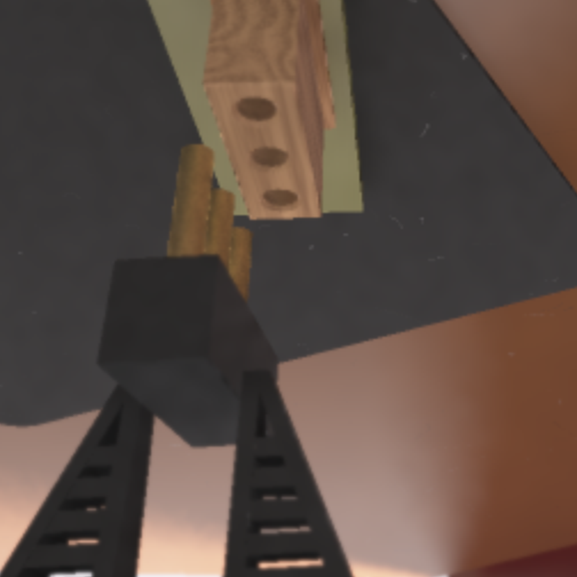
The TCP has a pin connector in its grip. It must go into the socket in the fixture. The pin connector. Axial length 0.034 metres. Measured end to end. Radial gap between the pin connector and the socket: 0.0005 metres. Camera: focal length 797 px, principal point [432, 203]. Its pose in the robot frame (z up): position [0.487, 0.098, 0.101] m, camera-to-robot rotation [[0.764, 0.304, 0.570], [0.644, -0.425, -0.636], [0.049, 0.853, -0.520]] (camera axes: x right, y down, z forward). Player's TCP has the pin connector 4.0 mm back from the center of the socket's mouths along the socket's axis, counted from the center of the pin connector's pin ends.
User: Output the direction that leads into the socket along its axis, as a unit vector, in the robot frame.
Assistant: [0.00, 0.00, -1.00]
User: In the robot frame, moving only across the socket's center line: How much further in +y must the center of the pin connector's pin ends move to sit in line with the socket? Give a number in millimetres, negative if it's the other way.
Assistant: 8
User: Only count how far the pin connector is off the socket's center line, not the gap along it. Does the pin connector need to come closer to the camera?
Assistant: Yes.
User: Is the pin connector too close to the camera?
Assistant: No.
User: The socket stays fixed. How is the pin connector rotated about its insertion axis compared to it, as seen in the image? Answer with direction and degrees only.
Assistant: counterclockwise 3 degrees
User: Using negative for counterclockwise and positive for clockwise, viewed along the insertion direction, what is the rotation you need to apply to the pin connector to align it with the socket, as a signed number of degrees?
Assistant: +3°
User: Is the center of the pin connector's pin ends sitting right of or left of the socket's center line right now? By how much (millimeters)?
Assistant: left, 7 mm
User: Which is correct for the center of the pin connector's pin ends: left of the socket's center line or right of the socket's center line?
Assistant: left
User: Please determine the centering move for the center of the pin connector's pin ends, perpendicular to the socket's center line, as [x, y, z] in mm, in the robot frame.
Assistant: [3.8, 8.2, 0.0]
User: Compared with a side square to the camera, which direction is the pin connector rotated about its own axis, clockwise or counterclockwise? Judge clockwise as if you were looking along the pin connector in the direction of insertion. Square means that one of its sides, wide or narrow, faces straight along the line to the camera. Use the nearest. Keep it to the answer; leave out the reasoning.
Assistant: counterclockwise
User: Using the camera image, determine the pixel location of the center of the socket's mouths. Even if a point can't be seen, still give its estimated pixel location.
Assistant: [269, 160]
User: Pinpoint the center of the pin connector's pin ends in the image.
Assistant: [220, 197]
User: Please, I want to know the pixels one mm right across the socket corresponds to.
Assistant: 6.5
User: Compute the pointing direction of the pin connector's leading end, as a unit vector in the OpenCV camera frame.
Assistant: [-0.05, -0.85, 0.52]
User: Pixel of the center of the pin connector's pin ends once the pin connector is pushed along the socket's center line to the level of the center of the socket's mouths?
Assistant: [222, 175]
